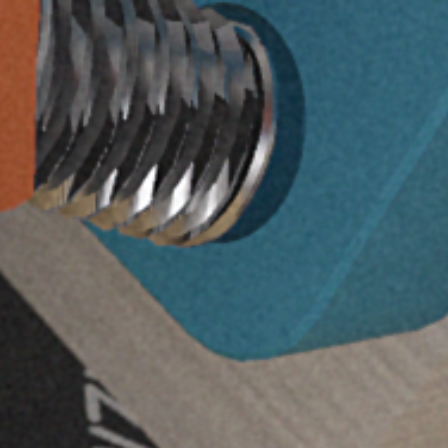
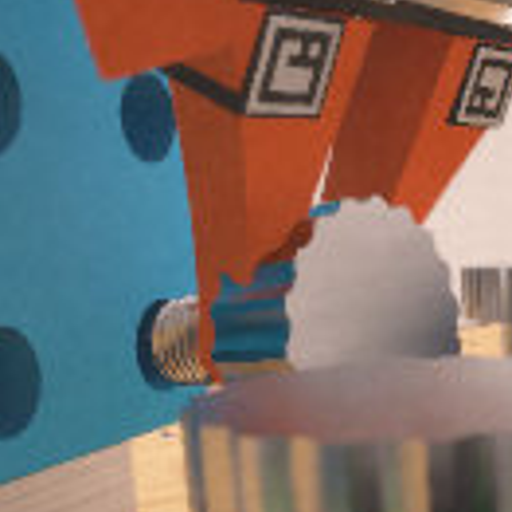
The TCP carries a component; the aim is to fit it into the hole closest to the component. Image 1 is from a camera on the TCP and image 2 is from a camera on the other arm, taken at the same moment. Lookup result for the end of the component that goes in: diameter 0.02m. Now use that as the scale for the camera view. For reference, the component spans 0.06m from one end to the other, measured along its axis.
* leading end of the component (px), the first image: (210, 141)
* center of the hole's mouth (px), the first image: (215, 127)
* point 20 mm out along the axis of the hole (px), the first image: (57, 121)
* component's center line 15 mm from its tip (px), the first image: (69, 91)
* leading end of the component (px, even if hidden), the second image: (183, 342)
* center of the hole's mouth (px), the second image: (163, 345)
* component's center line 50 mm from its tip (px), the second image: (343, 331)
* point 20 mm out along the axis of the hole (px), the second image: (239, 345)
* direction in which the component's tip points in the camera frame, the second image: [-0.72, 0.06, 0.69]
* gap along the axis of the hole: 4 mm
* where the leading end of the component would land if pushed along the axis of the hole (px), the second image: (170, 342)
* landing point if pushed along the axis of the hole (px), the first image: (235, 141)
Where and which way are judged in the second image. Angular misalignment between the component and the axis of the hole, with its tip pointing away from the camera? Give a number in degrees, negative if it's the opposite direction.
19
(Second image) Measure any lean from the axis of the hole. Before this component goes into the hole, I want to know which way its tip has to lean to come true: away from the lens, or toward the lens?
Toward the lens
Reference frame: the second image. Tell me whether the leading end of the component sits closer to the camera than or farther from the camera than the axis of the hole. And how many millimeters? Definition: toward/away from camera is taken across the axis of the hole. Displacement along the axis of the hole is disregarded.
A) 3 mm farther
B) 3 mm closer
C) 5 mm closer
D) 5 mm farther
A
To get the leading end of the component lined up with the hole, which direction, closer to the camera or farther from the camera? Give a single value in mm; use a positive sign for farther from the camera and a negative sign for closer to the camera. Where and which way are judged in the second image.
-3
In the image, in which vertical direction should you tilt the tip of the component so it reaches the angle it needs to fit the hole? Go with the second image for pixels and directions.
Up
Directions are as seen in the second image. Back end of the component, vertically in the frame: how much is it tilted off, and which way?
2°, up
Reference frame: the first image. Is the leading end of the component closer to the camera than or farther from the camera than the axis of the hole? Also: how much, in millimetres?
closer, 3 mm
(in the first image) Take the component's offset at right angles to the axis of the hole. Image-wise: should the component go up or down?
Up
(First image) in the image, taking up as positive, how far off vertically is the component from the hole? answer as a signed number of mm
-1 mm
